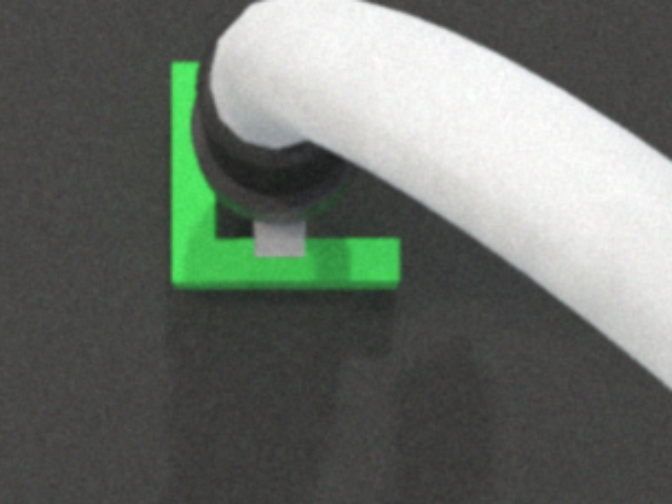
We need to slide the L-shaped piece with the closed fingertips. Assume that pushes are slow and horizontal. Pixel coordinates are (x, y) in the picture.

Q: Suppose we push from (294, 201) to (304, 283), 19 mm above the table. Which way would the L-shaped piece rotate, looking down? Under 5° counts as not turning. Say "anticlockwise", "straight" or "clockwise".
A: clockwise
